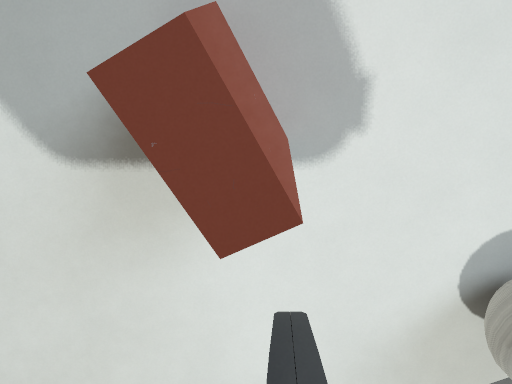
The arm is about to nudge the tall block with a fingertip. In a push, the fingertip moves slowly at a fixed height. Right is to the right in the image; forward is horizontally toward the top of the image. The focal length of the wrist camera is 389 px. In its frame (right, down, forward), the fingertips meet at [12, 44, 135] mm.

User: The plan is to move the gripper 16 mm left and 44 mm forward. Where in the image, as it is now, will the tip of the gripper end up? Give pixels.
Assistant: [242, 207]

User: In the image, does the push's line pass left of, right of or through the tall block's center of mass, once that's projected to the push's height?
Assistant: Through it

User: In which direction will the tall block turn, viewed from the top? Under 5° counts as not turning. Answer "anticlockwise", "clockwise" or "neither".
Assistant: neither

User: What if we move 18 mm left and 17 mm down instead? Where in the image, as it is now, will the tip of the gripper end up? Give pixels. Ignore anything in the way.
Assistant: [241, 285]
